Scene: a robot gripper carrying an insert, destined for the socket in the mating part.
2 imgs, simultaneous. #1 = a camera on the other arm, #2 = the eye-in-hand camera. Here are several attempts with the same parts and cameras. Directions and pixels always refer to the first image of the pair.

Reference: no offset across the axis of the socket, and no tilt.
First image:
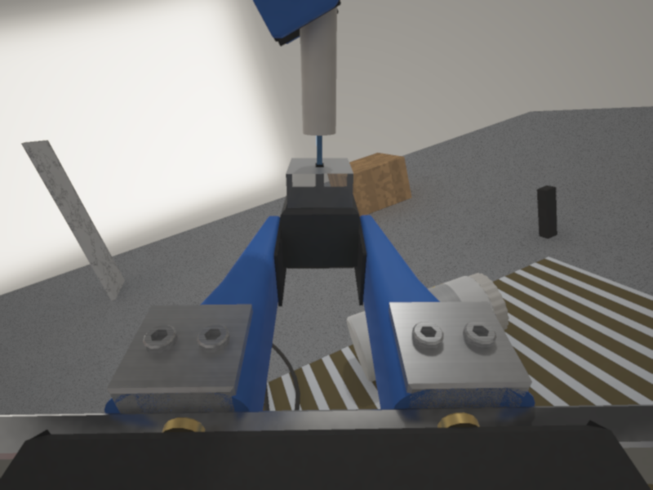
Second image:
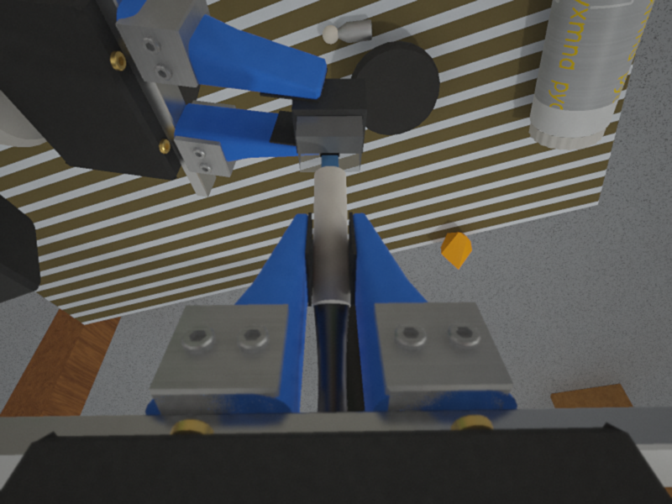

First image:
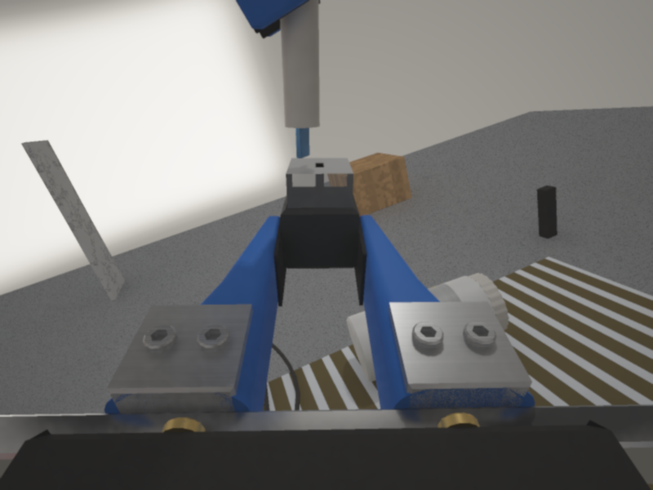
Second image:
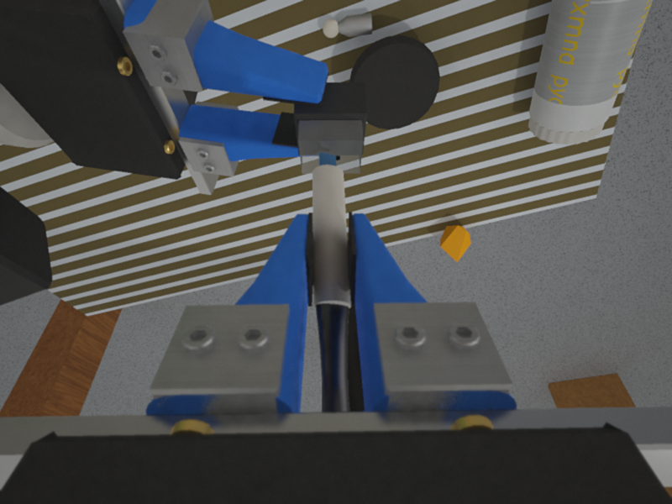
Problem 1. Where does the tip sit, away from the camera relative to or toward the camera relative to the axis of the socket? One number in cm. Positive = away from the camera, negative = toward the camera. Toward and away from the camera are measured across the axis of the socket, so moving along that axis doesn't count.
-0.10
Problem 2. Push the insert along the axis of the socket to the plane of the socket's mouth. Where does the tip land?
(303, 166)
